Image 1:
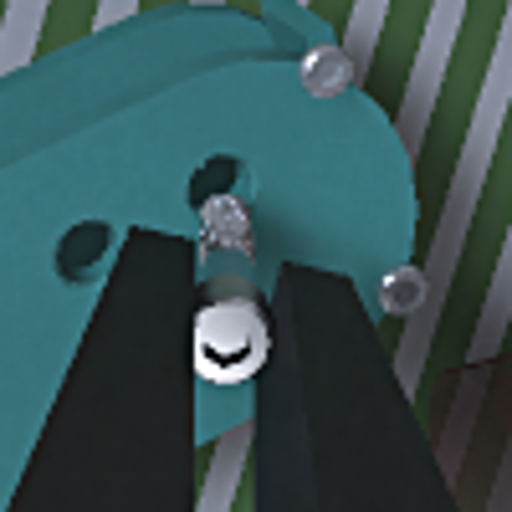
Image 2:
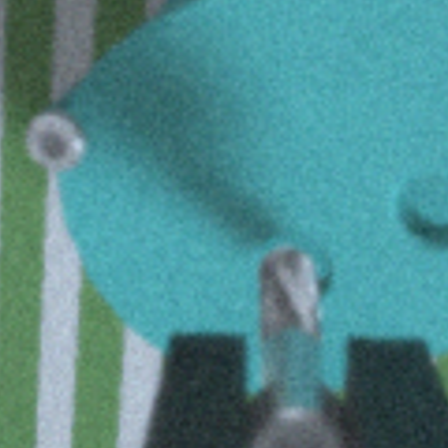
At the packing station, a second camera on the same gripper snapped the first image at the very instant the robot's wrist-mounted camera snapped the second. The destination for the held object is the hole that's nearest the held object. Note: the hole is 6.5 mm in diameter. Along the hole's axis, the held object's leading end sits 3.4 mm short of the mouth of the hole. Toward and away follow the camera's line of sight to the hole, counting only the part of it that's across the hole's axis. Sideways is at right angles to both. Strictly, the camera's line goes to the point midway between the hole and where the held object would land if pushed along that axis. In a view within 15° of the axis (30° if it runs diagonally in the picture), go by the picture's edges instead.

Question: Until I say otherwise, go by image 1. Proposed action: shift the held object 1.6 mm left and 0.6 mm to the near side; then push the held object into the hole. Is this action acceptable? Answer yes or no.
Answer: No. That move goes the wrong way. Swing the held object's rear end 14° right and 16° to the far side, pivoting on its tip. Shift the held object 1.6 mm right and 0.6 mm to the near side. Then slide it straight in.
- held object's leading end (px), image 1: [226, 216]
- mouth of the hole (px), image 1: [222, 188]
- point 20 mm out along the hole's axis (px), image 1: [300, 271]
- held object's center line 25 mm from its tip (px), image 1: [226, 322]
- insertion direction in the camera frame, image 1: [-0.35, -0.21, 0.91]
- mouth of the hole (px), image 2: [292, 268]
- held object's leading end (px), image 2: [286, 271]
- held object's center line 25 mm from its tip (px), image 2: [295, 427]
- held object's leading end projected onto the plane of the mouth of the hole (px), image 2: [298, 253]
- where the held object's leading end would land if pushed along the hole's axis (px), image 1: [214, 203]
